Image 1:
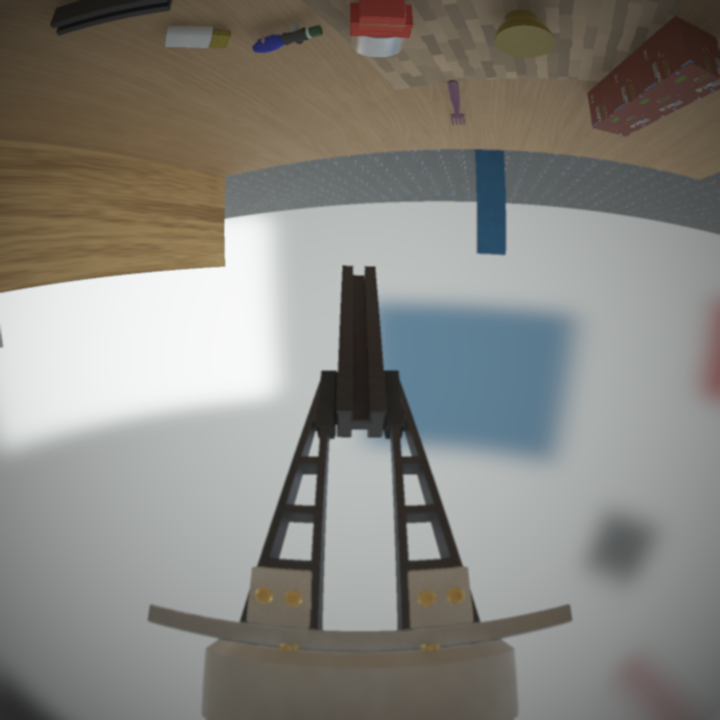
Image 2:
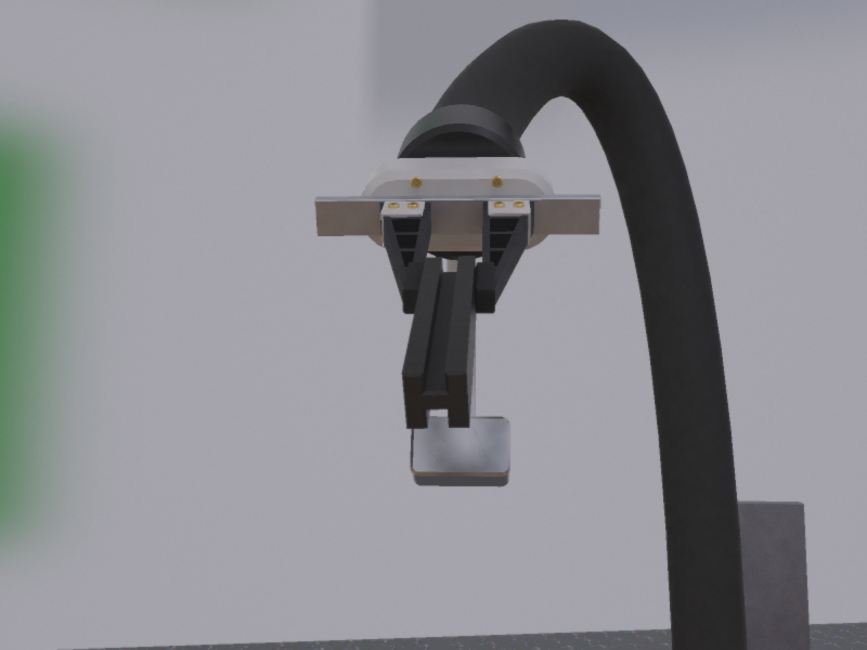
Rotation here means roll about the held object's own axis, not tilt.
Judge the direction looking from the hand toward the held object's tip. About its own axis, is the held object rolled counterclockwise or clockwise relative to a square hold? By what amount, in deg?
Clockwise, 2 degrees
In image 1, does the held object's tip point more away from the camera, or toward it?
Away
